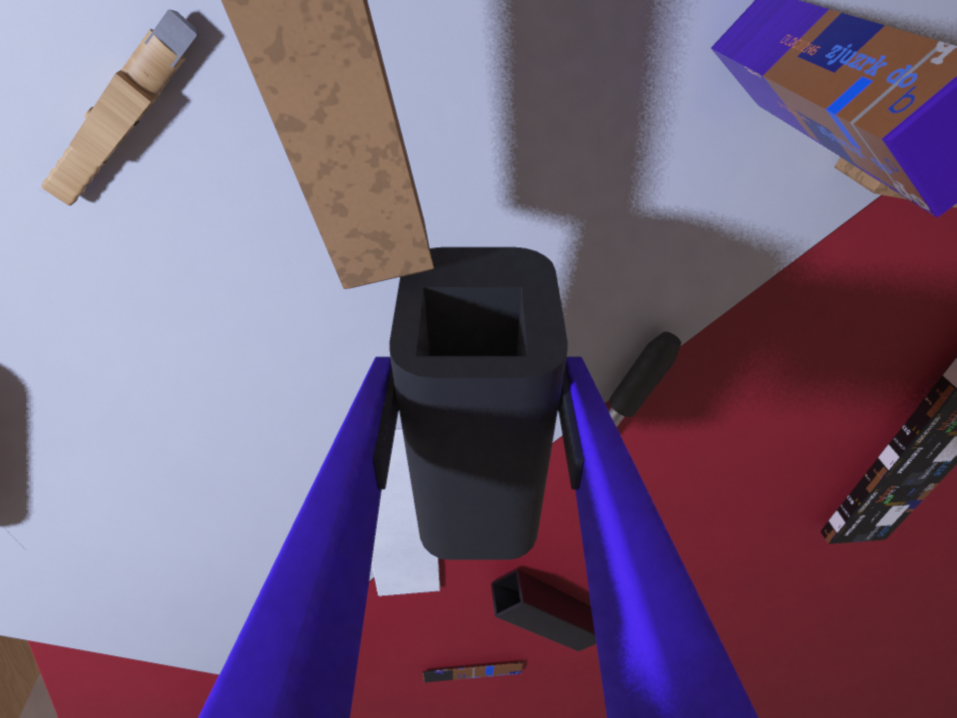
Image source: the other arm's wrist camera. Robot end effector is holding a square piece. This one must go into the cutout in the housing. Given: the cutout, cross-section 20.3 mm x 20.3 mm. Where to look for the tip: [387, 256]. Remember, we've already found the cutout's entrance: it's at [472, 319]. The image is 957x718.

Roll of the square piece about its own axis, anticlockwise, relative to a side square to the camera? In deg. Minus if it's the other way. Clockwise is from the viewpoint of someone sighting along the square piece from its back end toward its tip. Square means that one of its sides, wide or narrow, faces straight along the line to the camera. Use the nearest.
-7
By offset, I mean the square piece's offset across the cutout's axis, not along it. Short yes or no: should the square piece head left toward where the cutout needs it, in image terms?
No
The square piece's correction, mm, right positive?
16.0 mm
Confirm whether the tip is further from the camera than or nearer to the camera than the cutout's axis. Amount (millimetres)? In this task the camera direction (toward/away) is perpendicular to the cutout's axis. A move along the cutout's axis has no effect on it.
19.0 mm further
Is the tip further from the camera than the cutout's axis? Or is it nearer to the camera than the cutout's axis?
further
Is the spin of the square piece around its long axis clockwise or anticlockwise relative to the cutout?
anticlockwise
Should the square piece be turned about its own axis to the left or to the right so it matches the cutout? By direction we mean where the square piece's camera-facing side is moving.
left
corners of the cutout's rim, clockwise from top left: [423, 287], [521, 287], [527, 356], [415, 356]
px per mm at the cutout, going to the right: 5.1
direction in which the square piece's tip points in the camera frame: [0.15, 0.68, 0.71]
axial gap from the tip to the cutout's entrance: 2.8 mm
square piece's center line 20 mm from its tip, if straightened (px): [374, 166]
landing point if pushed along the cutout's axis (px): [388, 267]
